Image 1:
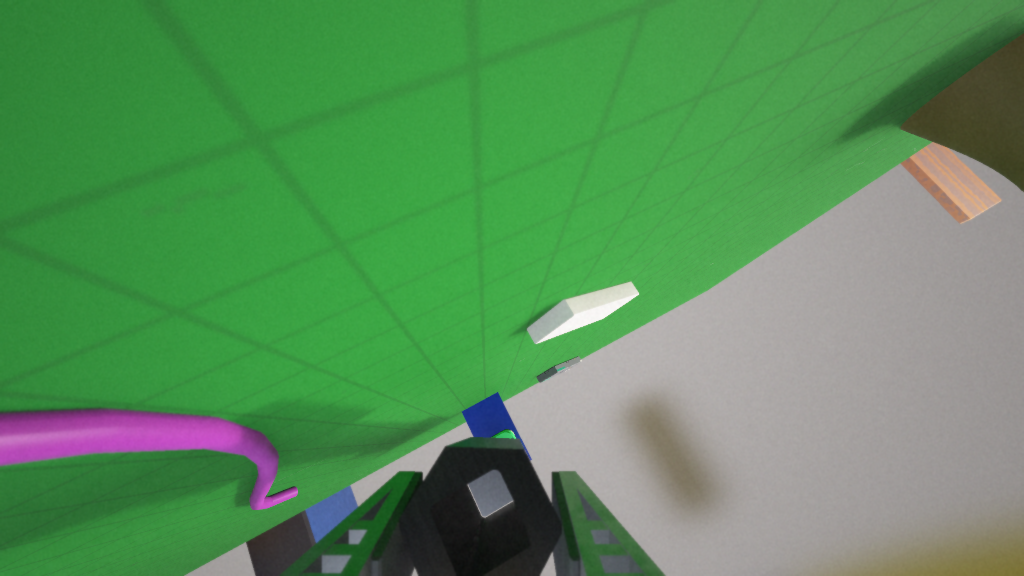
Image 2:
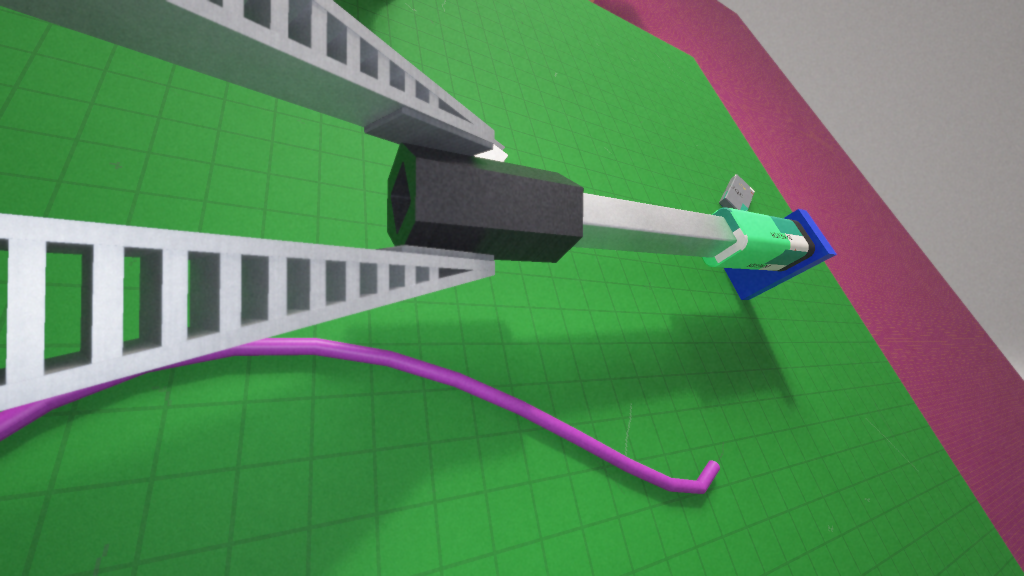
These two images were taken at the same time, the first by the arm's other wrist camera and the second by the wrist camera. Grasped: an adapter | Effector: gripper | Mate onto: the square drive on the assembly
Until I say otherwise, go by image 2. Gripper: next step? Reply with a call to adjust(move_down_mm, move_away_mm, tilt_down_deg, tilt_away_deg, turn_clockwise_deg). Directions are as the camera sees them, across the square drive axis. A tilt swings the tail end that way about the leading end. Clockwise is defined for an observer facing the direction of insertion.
adjust(0.0, 0.0, 0, 0, 0)
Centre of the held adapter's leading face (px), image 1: (493, 483)
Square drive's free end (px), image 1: (493, 483)
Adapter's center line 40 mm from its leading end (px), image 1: (483, 514)
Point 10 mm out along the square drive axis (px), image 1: (491, 488)
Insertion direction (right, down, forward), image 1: [0.00, 0.32, 0.95]
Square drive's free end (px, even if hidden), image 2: (558, 217)
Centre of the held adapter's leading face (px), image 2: (557, 217)
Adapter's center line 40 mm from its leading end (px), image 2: (433, 202)
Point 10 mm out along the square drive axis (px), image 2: (531, 214)
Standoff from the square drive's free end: 0 mm
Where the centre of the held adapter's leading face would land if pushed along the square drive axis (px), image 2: (558, 217)
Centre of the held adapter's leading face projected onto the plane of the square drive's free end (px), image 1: (493, 483)
